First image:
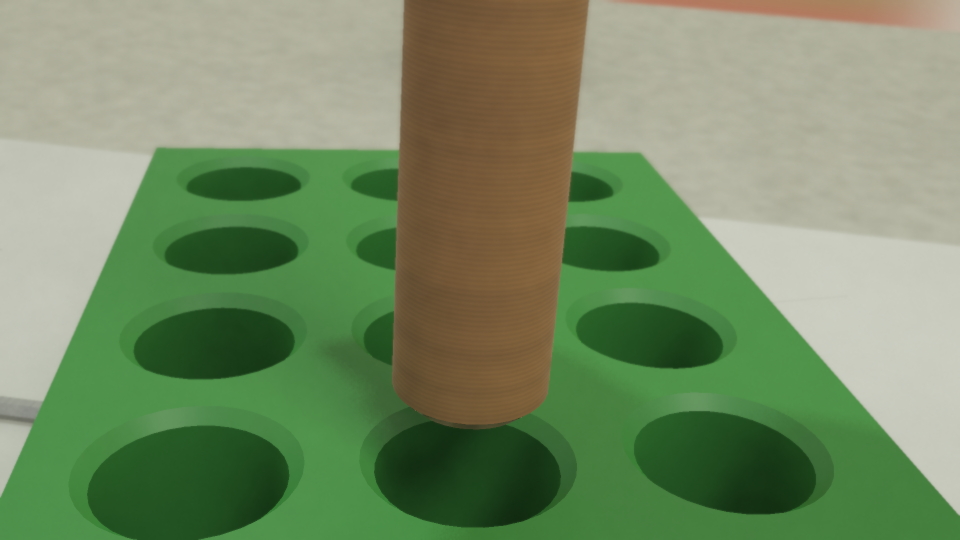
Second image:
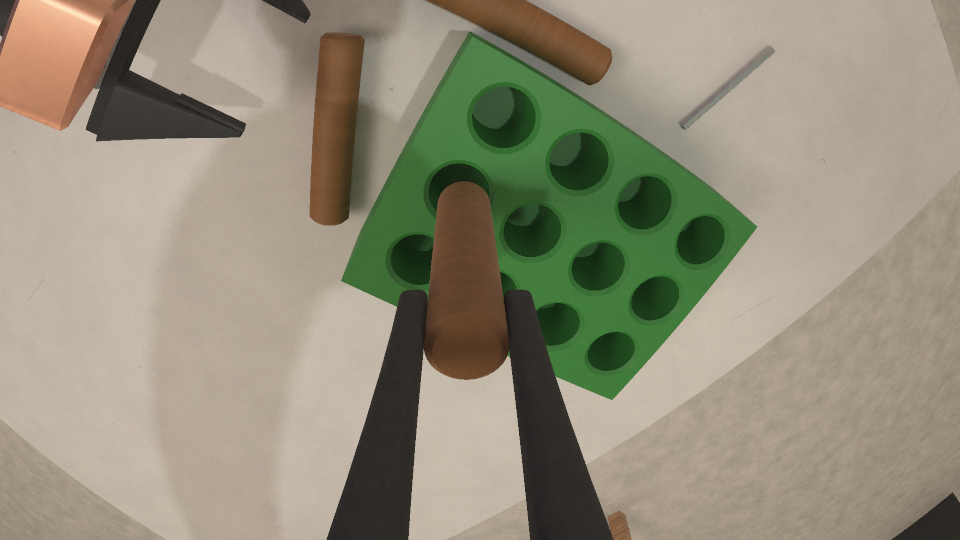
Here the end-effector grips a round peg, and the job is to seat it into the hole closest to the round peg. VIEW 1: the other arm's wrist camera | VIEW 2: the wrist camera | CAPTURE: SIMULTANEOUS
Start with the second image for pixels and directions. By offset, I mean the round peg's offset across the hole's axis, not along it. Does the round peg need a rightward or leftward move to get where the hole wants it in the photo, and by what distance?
Leftward, 2 mm

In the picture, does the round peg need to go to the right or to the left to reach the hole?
It needs to go to the left.

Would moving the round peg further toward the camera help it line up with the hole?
Yes

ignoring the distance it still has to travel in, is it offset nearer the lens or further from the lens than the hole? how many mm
further from the lens, 1 mm
